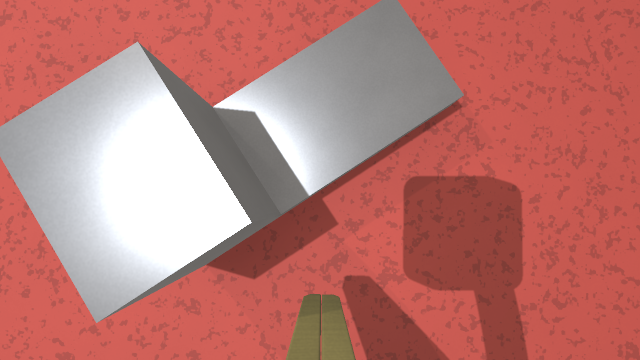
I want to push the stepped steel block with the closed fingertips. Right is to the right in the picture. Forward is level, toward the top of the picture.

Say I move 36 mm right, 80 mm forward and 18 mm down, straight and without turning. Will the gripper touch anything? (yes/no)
no
